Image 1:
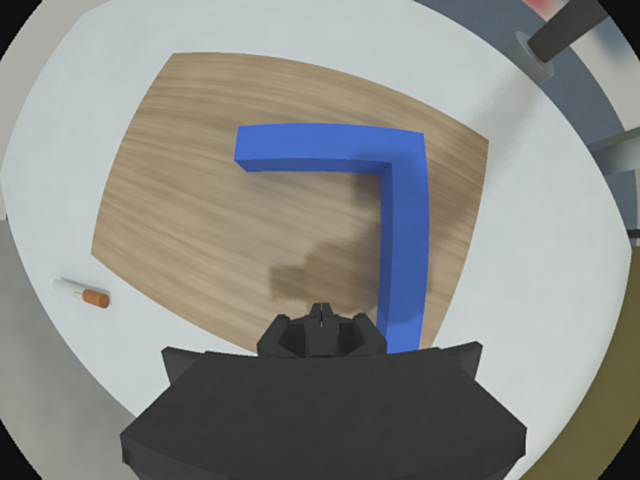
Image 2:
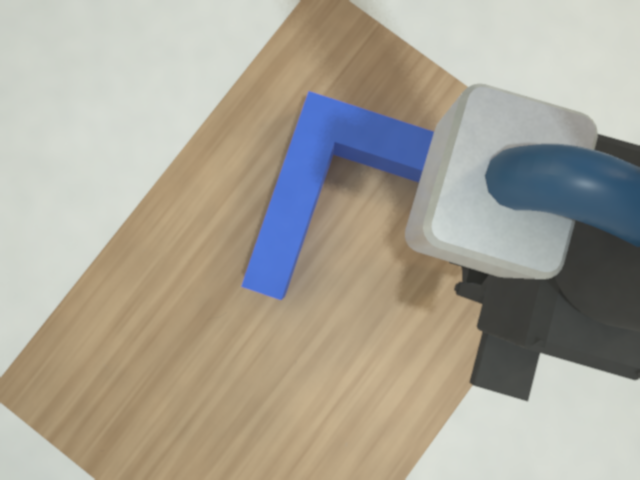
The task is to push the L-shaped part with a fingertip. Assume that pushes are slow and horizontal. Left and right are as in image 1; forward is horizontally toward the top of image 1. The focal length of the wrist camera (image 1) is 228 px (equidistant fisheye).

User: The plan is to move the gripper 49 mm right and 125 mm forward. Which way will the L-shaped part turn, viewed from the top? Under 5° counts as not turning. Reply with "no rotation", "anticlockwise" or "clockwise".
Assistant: no rotation

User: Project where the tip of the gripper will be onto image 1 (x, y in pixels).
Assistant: [391, 136]

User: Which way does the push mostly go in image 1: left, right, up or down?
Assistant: up

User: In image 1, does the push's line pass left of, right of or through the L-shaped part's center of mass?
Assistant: Through it

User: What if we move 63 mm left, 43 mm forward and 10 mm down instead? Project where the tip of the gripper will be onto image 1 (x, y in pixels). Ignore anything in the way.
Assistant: [233, 252]
